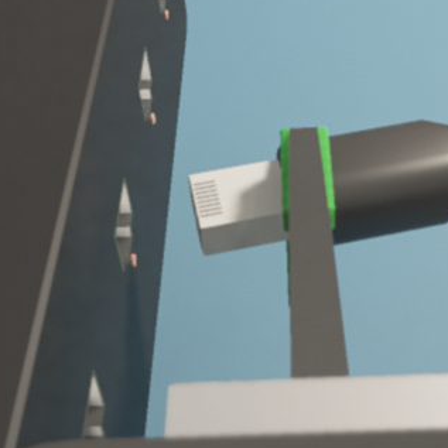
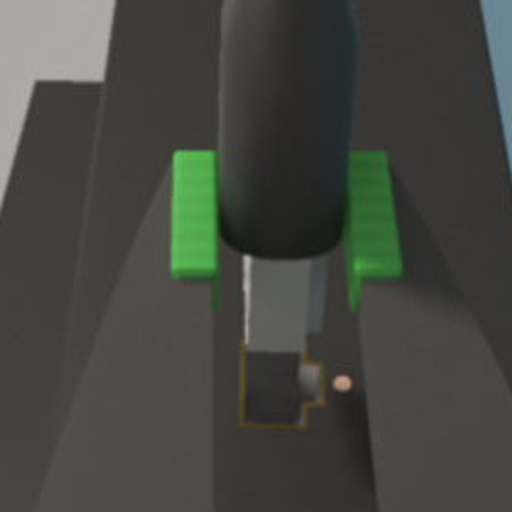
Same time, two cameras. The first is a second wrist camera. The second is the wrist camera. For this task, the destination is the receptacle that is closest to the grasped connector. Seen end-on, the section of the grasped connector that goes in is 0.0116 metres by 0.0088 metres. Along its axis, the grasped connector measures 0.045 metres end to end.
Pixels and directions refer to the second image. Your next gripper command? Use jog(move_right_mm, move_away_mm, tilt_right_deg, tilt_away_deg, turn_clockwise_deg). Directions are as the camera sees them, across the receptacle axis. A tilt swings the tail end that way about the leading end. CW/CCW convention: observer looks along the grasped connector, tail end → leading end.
jog(0.5, -0.7, 0, -12, 2)
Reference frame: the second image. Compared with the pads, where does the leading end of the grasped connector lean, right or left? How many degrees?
Left, 1 deg
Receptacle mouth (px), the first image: (123, 224)
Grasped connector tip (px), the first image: (195, 215)
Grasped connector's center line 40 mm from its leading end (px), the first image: (437, 170)
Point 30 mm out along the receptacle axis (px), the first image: (313, 215)
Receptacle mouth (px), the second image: (273, 382)
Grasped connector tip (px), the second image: (273, 320)
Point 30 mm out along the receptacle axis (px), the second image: (283, 218)
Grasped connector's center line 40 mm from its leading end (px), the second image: (290, 15)
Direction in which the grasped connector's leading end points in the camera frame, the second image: [-0.02, 0.84, 0.55]
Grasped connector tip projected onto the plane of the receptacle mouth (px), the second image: (269, 378)
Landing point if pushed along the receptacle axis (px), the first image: (123, 218)
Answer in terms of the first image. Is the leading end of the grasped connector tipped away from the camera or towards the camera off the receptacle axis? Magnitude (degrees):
Towards, 9 deg
